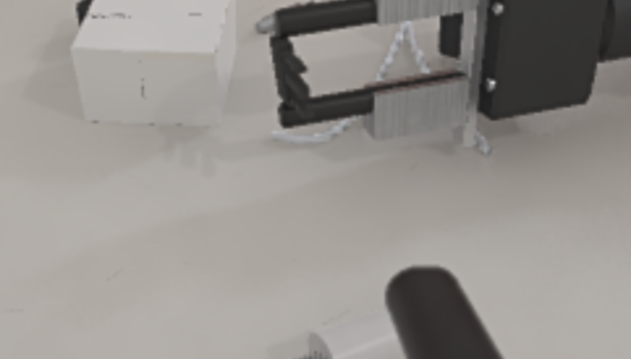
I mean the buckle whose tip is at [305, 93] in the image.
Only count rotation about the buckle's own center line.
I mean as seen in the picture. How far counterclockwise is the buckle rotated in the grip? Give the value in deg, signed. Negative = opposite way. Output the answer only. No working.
7

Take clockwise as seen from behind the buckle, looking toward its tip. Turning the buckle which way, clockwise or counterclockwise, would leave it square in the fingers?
counterclockwise

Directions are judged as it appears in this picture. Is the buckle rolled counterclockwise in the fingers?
yes

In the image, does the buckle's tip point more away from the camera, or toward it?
toward
